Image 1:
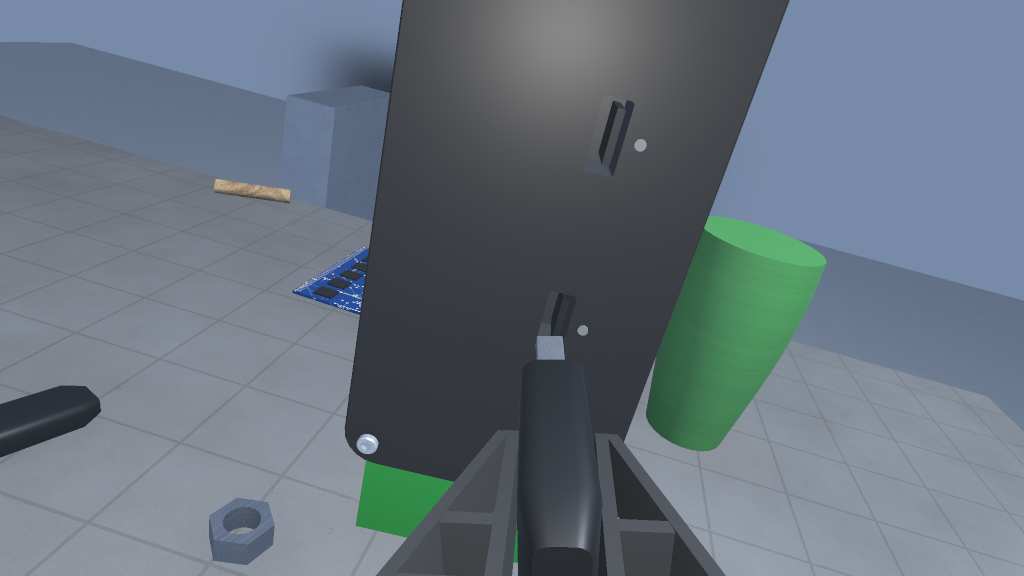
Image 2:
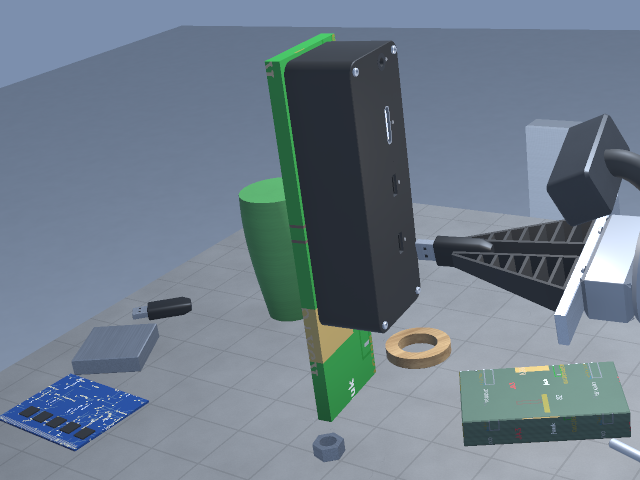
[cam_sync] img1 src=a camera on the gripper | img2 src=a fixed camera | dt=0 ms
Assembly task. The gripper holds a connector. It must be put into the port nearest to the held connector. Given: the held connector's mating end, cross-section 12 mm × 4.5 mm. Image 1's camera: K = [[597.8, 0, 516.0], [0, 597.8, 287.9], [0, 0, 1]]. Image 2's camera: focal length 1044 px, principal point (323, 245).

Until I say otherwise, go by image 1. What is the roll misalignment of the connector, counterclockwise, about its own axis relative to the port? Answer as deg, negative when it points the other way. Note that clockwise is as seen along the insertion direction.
14
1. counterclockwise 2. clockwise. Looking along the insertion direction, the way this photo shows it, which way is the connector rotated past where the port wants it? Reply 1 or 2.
1
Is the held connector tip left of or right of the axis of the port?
Left
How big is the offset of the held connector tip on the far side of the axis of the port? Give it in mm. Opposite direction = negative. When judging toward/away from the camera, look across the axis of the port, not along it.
3
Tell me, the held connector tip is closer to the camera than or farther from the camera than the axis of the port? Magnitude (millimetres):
Farther, 3 mm
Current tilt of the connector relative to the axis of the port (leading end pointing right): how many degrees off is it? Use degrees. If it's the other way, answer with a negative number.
-3
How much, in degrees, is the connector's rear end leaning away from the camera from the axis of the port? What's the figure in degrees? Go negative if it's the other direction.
1
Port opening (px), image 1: (555, 323)
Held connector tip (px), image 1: (549, 365)
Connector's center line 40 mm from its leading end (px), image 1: (559, 548)
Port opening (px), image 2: (400, 242)
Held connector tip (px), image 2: (417, 249)
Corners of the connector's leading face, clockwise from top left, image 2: (417, 238), (420, 255), (418, 259), (414, 243)
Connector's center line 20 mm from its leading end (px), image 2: (450, 251)
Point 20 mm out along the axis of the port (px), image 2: (432, 245)
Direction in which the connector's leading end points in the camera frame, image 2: [-0.90, -0.06, 0.44]
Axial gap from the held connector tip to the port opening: 10 mm
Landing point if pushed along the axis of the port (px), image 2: (401, 247)
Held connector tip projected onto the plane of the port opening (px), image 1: (550, 337)
